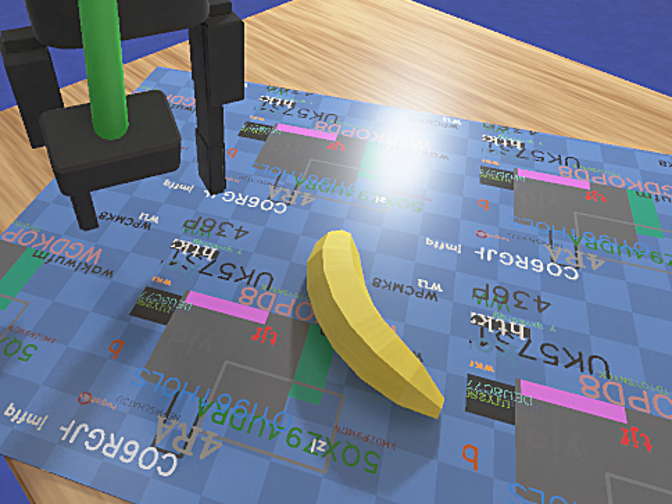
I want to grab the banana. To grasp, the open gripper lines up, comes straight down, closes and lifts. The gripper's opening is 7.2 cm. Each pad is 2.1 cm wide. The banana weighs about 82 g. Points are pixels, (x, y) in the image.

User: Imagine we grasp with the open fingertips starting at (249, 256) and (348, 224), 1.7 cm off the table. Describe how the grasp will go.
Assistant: It slips out of the fingers as they lift.
